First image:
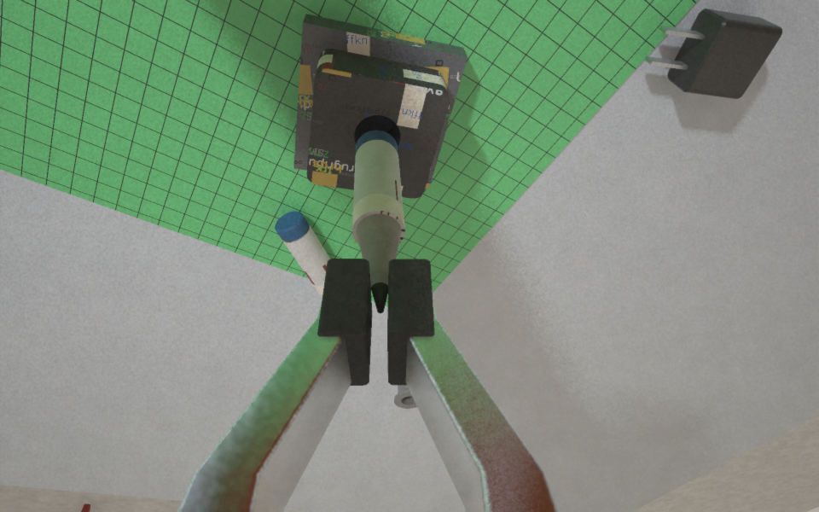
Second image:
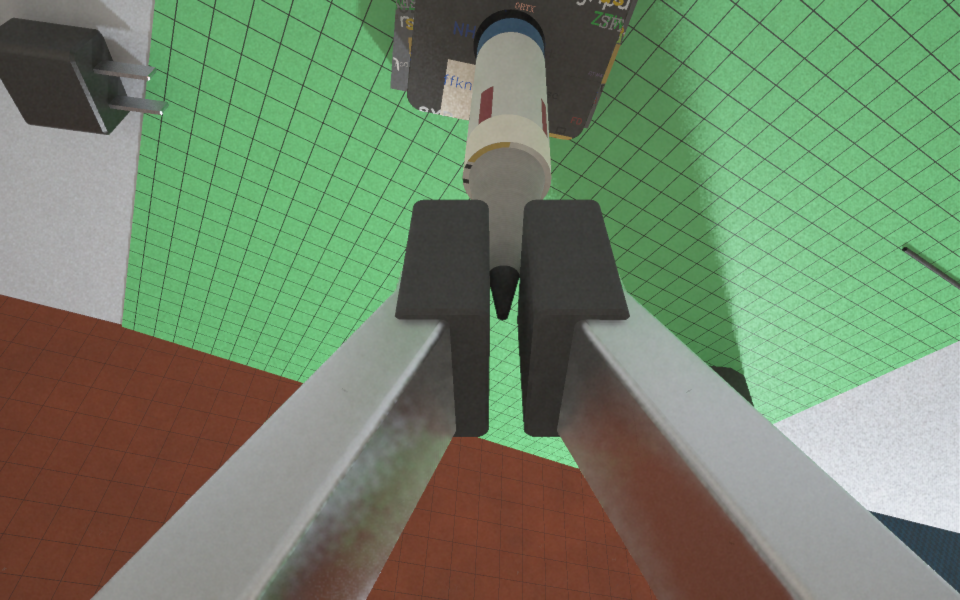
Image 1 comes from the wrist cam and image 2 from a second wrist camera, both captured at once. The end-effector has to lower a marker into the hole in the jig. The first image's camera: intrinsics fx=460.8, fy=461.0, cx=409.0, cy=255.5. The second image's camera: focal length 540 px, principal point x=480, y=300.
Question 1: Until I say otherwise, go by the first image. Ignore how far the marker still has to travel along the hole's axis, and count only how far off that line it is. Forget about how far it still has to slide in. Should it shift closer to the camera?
Yes
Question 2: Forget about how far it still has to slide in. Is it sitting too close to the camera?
No
